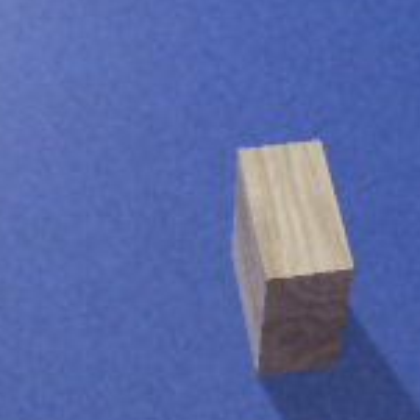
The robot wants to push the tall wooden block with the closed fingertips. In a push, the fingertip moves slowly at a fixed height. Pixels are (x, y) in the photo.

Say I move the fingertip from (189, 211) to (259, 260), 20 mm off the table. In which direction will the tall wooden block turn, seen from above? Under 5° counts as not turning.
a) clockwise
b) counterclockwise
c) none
a
